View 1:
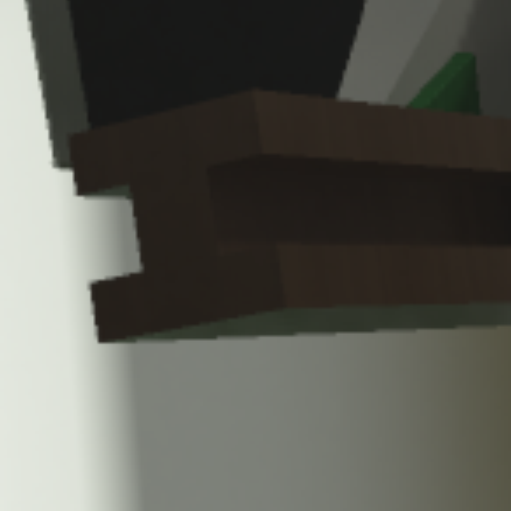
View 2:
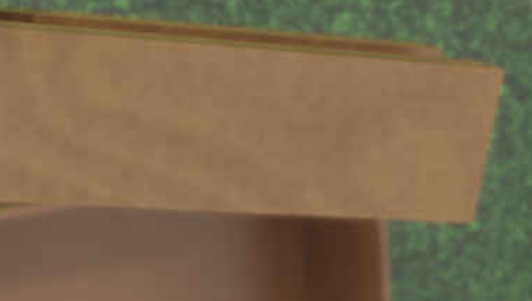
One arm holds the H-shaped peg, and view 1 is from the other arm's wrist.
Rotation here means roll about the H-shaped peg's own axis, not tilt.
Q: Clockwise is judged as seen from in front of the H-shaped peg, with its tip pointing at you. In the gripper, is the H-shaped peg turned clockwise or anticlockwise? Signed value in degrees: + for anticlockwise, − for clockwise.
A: 13

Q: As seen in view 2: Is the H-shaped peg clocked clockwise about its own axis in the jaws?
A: Yes

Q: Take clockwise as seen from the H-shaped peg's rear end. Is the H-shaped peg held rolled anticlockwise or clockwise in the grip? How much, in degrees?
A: Clockwise, 13°

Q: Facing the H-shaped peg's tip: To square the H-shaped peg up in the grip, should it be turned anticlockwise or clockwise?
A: Clockwise
